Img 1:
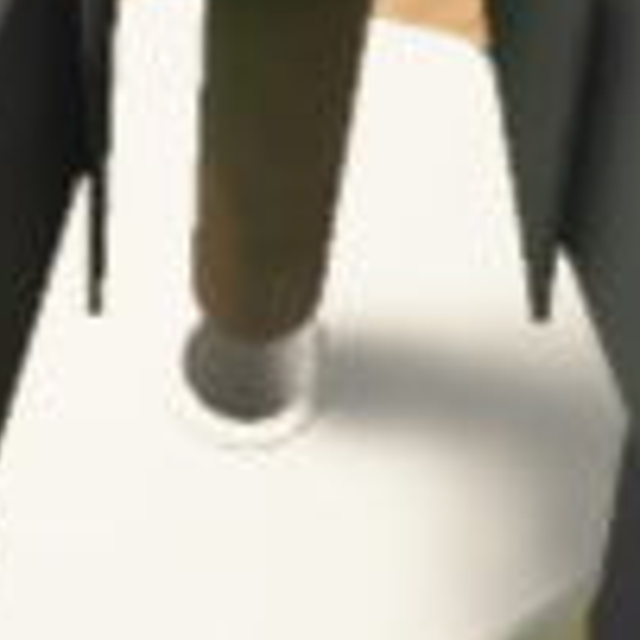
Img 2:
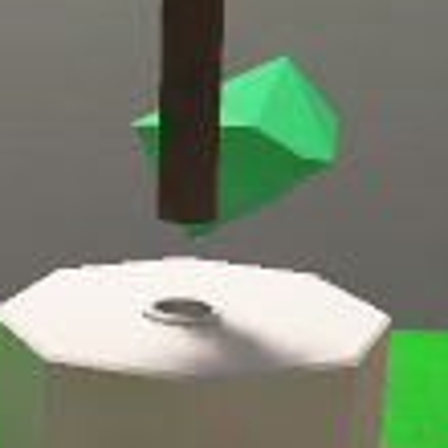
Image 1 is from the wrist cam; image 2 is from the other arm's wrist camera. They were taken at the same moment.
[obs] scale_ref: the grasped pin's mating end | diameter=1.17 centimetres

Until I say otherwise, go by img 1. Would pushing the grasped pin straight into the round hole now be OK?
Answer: Yes. It's lined up and straight, so push it straight in.
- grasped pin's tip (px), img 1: (257, 280)
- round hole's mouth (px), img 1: (247, 360)
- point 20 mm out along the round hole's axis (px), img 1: (257, 272)
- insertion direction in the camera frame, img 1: [-0.08, 0.48, 0.87]
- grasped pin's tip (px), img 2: (186, 216)
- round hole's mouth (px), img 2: (183, 306)
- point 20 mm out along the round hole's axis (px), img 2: (186, 207)
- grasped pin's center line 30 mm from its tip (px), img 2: (191, 63)
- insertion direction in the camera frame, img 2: [-0.02, 0.91, 0.40]
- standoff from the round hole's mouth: 18 mm
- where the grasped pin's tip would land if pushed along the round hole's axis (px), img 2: (183, 306)
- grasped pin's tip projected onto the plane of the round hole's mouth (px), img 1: (248, 360)
